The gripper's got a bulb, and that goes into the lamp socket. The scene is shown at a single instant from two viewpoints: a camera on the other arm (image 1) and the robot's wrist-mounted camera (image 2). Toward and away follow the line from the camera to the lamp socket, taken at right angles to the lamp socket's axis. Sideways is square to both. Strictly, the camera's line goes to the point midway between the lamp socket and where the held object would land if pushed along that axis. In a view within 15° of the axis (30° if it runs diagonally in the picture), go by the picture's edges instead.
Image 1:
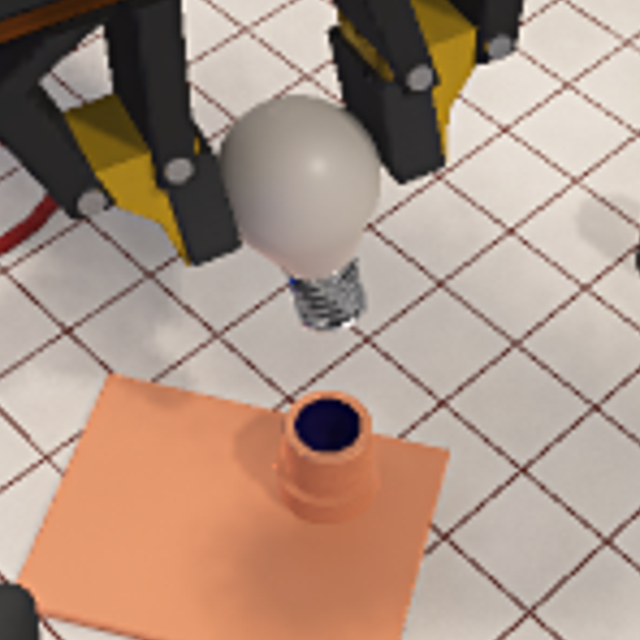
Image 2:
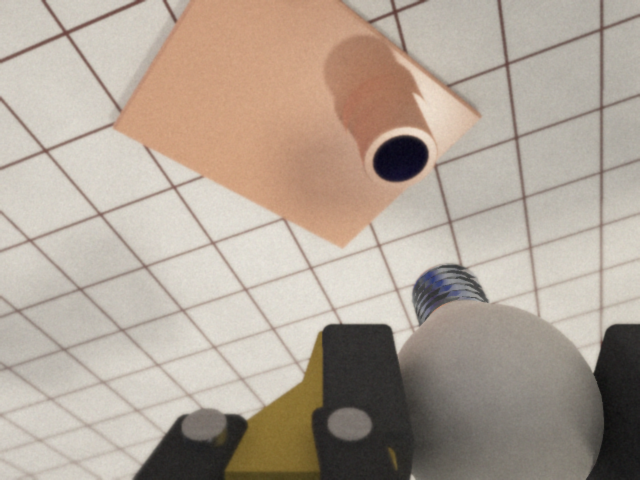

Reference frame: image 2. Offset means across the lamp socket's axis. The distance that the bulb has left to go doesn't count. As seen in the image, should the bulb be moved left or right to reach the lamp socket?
Right
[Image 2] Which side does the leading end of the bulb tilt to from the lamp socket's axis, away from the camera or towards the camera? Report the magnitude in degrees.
Away, 17°
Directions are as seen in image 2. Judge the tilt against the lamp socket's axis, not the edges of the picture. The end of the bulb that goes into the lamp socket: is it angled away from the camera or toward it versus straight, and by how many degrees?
Away from the camera, 17°
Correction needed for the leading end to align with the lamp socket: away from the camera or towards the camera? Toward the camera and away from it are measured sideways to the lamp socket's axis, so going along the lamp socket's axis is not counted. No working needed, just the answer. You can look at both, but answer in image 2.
Towards
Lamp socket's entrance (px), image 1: (327, 425)
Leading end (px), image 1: (332, 311)
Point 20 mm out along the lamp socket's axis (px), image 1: (328, 372)
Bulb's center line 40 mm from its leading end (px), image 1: (288, 141)
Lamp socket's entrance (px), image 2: (400, 159)
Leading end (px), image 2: (445, 291)
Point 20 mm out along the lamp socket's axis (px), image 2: (419, 209)
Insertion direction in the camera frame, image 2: [-0.11, -0.68, 0.73]
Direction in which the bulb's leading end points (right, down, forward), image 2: [0.00, -0.45, 0.89]
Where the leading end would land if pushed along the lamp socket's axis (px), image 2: (399, 165)
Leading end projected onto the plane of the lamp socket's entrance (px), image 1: (330, 432)
